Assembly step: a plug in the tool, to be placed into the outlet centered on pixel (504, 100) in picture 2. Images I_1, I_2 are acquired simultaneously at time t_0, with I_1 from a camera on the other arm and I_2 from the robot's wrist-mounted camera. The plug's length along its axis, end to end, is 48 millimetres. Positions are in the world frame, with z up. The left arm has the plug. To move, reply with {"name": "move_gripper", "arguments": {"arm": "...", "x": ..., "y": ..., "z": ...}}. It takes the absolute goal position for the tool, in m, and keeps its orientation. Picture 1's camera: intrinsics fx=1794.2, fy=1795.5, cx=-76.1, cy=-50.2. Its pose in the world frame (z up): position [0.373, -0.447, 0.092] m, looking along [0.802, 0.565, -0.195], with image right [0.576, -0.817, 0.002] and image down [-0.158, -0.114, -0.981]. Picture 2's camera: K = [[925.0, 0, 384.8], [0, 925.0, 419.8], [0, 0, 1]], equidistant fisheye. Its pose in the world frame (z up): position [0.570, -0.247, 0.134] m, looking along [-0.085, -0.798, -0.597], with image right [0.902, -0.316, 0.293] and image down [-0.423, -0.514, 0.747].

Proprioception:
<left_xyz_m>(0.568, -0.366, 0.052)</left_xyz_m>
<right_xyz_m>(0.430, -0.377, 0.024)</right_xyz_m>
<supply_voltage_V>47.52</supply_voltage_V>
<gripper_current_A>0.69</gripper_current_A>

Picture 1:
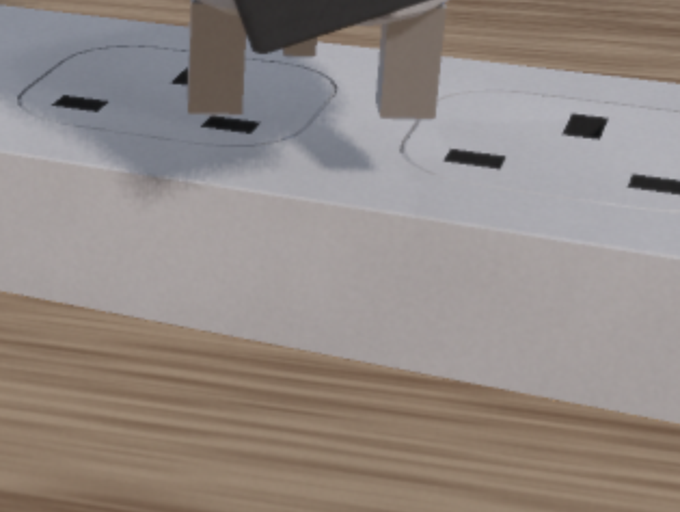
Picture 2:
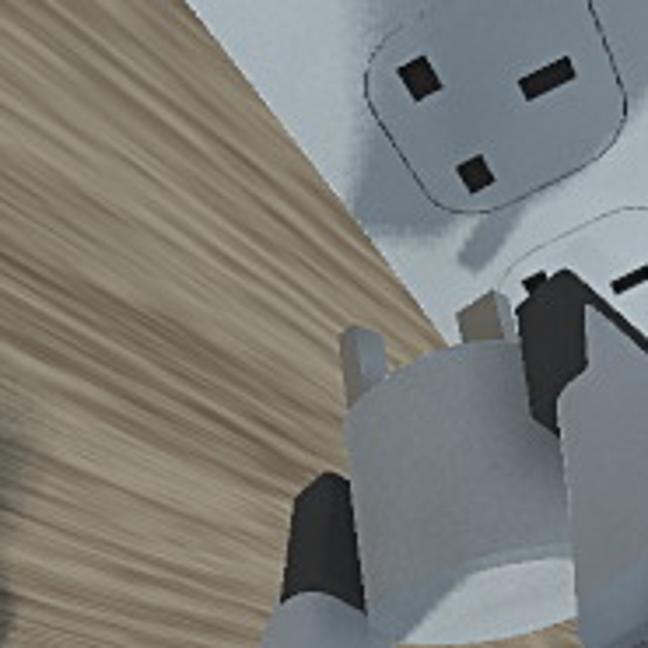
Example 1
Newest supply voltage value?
47.52 V
